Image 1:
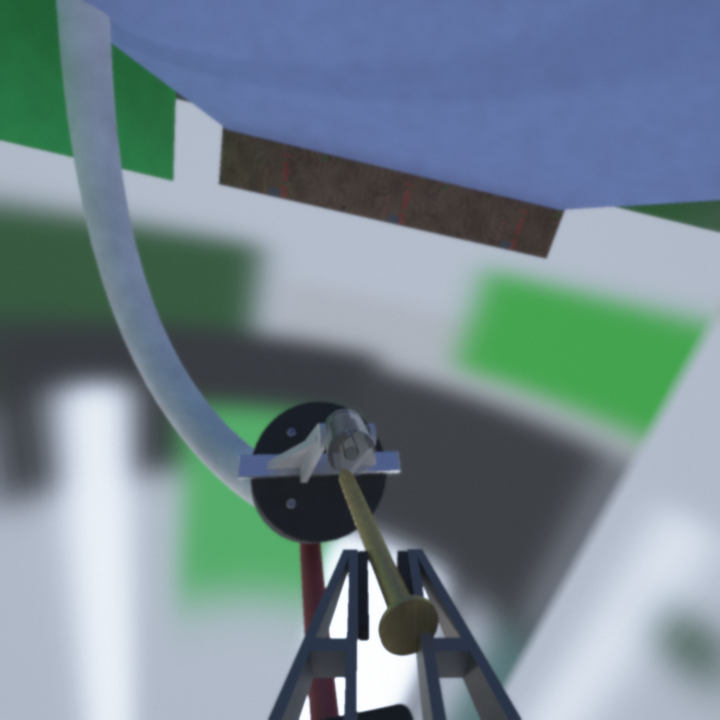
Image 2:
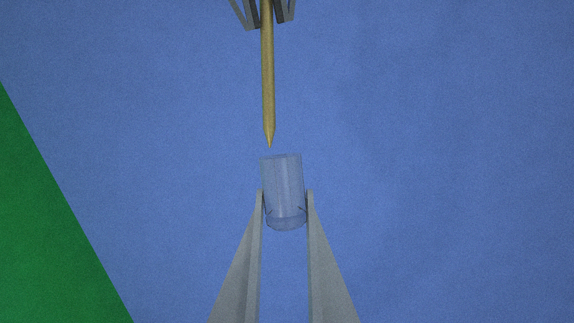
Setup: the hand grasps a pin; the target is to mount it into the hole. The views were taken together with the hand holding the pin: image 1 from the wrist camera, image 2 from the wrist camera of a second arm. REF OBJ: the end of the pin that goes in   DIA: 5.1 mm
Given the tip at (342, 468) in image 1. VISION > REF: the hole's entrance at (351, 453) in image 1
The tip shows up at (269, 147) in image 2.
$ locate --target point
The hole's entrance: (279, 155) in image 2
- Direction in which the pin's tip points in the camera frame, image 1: [-0.23, -0.14, 0.96]
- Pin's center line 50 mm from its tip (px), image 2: (266, 15)
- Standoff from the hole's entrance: 4 mm
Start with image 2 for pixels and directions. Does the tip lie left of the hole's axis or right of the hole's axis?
Left
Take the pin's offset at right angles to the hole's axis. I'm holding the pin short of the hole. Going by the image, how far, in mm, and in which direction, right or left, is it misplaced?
4 mm, left
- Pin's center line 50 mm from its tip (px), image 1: (383, 566)
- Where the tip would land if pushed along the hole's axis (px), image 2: (270, 157)
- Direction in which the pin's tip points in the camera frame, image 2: [0.02, 0.99, 0.11]
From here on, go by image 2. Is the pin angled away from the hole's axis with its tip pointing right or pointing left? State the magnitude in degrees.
Left, 5 degrees
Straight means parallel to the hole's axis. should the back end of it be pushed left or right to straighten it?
left
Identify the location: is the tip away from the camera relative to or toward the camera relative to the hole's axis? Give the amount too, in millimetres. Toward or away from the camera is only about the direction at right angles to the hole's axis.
Toward, 4 mm
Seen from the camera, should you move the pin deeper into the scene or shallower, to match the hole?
Deeper
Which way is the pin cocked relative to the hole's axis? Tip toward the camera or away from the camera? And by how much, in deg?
0 degrees
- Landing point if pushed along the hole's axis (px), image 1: (341, 464)
